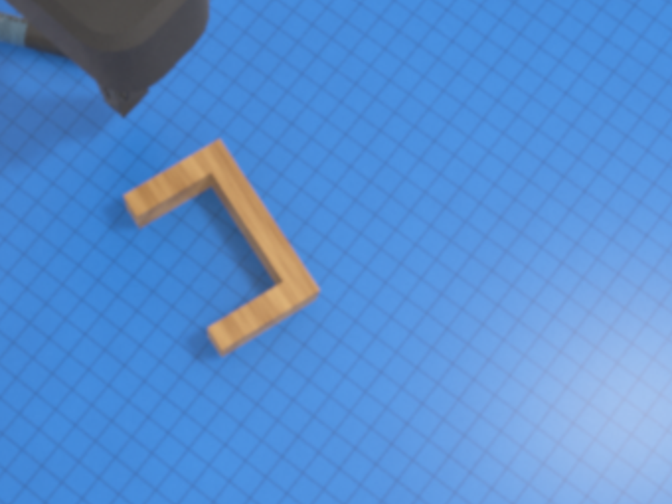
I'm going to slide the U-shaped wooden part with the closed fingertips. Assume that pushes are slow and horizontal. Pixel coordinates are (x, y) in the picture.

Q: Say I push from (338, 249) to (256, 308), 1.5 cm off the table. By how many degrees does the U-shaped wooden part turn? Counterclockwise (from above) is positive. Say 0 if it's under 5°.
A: -32

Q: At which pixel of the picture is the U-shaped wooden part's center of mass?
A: (234, 239)

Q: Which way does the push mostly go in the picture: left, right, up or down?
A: left
